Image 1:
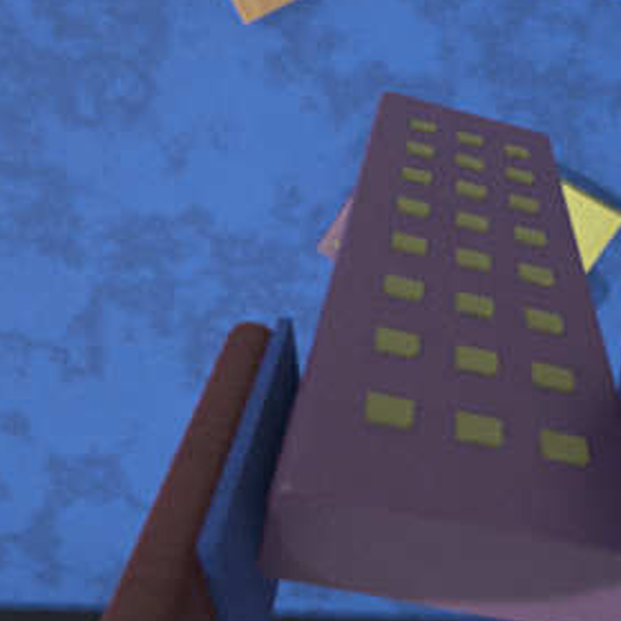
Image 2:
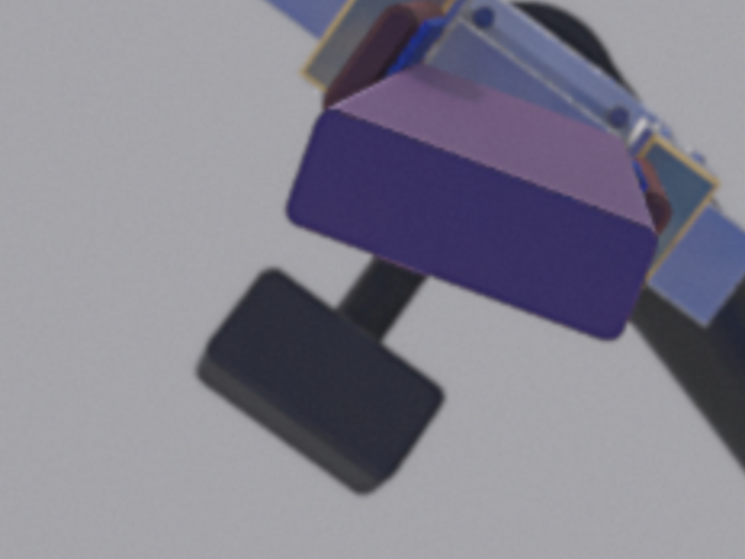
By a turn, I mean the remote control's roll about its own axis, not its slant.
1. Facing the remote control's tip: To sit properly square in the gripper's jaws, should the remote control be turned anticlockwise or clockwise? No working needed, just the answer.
Clockwise
